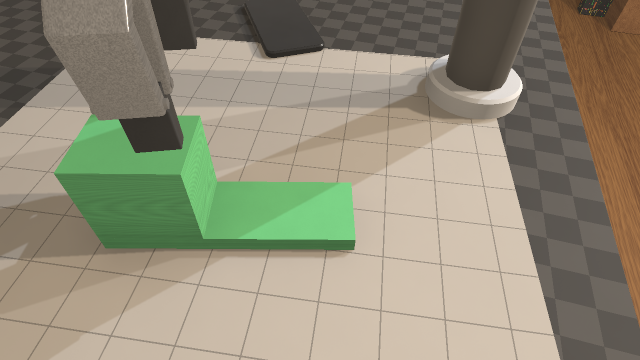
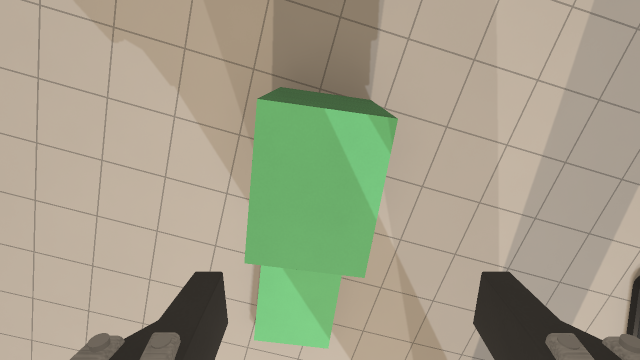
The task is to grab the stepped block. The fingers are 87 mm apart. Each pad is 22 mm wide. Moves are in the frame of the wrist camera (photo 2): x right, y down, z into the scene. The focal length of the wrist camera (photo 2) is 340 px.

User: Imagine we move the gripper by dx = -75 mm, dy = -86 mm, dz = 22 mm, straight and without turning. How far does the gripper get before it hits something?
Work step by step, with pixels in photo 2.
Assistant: Path of the gripper's tip: (351, 298) to (162, 70)
Height above the table: 100 mm to 52 mm
After 66 mm, a finger hits the stepped block at (375, 132).
Answer: About 66 mm

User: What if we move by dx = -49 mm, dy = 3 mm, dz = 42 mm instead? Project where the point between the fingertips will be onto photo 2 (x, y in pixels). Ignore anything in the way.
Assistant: (239, 273)
